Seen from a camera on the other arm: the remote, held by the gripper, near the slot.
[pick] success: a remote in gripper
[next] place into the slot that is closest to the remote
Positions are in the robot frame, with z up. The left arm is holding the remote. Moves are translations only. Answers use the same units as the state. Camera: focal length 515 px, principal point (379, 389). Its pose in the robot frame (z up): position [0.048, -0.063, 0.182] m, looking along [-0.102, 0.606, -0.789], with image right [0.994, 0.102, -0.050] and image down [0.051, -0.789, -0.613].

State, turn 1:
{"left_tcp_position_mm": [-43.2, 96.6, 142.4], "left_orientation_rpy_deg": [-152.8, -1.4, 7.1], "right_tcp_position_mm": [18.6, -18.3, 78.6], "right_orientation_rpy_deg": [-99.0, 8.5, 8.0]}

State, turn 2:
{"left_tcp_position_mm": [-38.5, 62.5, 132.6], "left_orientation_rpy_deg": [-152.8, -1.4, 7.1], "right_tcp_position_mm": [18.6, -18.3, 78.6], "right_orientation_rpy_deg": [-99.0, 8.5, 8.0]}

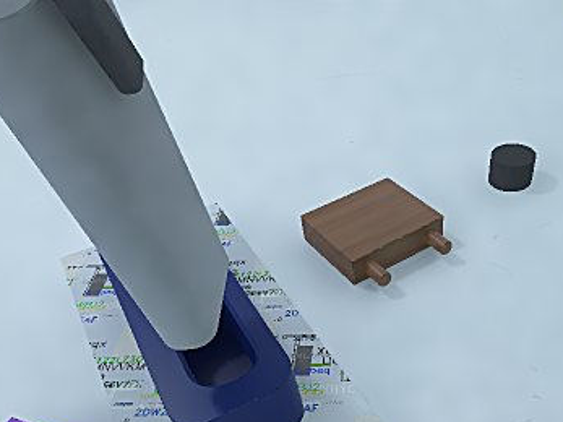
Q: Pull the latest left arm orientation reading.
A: [-152.8, -1.4, 7.1]

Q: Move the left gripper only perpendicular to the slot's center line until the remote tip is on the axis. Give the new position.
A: [-41.9, 64.2, 132.6]
